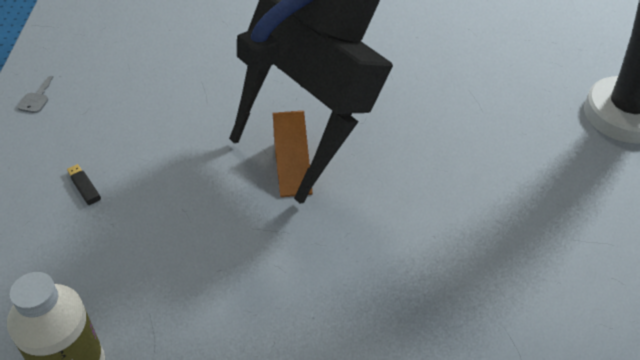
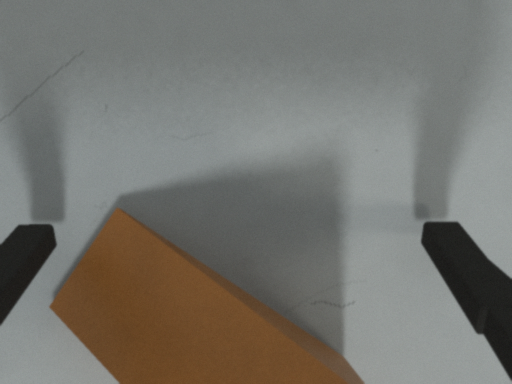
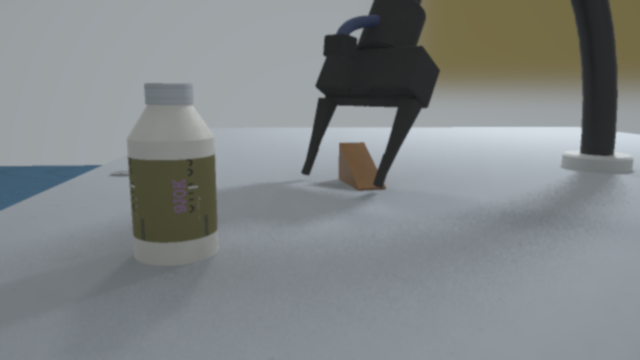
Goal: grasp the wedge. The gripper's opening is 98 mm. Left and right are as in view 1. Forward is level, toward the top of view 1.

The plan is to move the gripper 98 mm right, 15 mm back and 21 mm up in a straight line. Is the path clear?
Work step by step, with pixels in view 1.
Path of the gripper's tip: (265, 169) to (363, 167)
Height above the table: 7 mm to 28 mm
After 28 mm, a finger hits the wedge at (273, 120).
Answer: No
